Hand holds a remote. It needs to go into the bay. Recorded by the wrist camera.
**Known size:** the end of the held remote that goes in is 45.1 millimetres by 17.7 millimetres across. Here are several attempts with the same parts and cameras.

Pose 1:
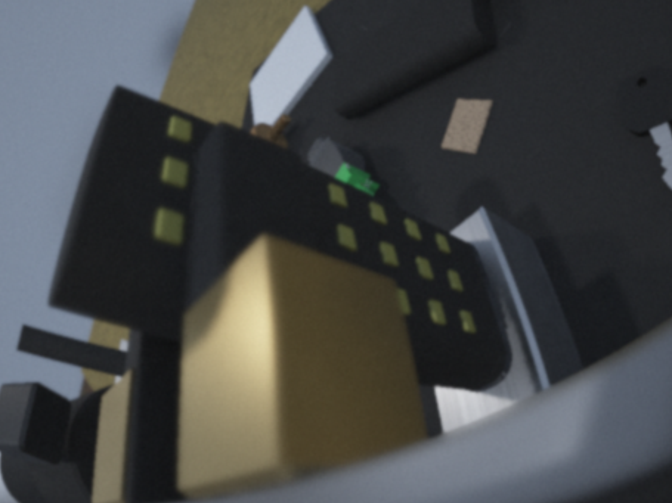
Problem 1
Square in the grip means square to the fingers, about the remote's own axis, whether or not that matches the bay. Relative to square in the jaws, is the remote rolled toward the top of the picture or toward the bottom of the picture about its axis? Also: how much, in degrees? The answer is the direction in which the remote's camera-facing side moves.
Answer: 0.0°
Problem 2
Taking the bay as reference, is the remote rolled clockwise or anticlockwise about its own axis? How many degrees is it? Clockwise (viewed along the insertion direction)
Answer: 0.0°
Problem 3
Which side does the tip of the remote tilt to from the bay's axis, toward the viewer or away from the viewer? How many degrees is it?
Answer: 0.0°
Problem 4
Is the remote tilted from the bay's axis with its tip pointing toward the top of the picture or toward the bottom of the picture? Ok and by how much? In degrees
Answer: 0.0°
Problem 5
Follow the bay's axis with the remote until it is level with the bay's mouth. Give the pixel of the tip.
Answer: (469, 313)

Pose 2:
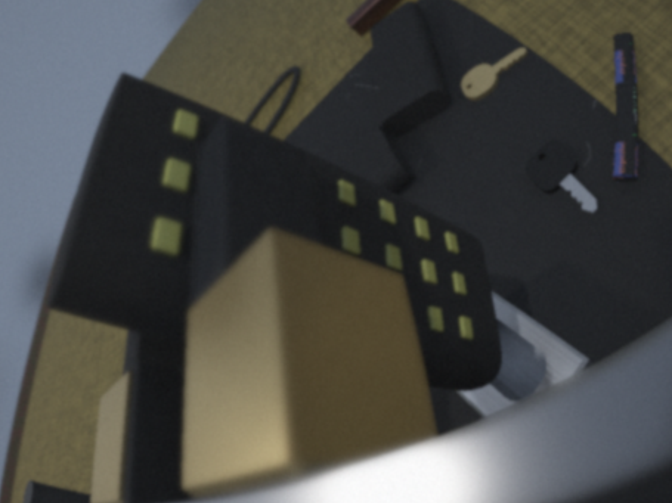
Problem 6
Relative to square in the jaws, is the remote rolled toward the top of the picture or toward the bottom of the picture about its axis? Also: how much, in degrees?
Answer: 8.9° down
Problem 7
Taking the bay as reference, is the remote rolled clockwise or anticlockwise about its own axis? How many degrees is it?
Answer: 41.4° clockwise
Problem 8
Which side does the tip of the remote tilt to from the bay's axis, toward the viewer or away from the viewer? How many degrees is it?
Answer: 3.1° toward
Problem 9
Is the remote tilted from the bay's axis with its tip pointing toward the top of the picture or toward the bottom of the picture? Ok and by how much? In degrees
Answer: 8.1° up
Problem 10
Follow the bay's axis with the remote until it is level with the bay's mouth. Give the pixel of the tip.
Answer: (507, 336)

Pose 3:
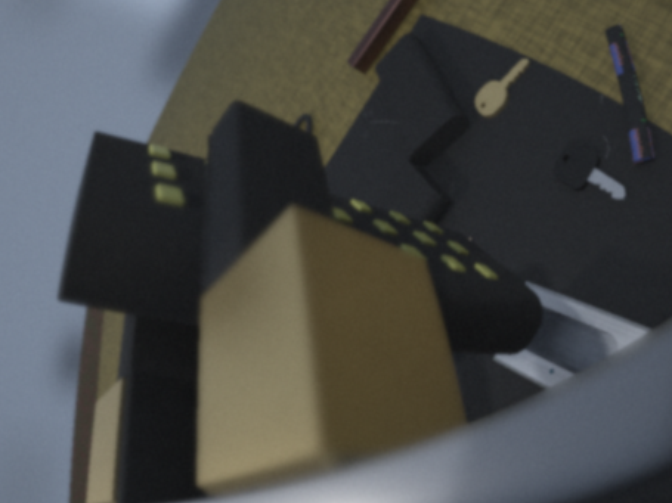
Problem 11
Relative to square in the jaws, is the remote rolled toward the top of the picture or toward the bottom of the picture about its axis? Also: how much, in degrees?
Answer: 26.6° up
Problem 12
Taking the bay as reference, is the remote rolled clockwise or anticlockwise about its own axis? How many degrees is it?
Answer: 15.3° clockwise
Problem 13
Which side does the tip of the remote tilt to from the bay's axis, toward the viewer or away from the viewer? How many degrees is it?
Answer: 2.9° toward
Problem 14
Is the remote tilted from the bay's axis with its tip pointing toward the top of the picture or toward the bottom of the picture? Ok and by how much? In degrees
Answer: 6.2° up
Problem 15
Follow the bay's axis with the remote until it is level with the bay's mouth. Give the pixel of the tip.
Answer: (565, 324)

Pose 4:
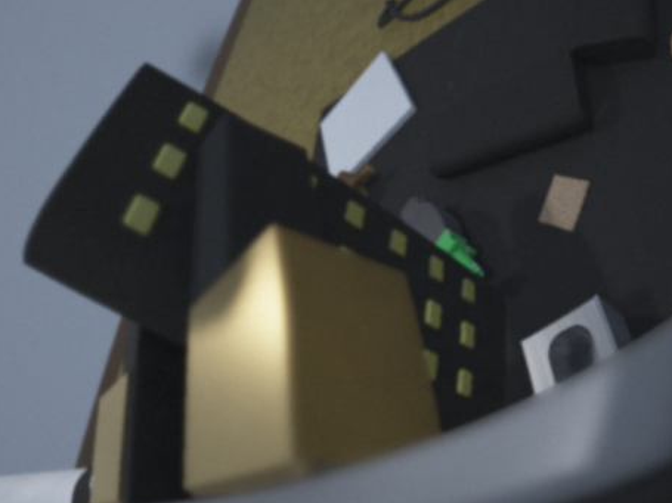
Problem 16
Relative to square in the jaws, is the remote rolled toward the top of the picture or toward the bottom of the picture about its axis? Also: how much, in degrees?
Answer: 11.4° down
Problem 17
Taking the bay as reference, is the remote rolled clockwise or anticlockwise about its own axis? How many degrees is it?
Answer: 11.4° clockwise
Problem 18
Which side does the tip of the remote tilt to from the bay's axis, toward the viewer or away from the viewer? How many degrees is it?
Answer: 5.6° toward
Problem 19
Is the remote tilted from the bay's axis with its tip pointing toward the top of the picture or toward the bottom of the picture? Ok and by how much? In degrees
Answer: 6.9° down
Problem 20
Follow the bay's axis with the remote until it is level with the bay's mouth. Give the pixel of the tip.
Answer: (559, 391)
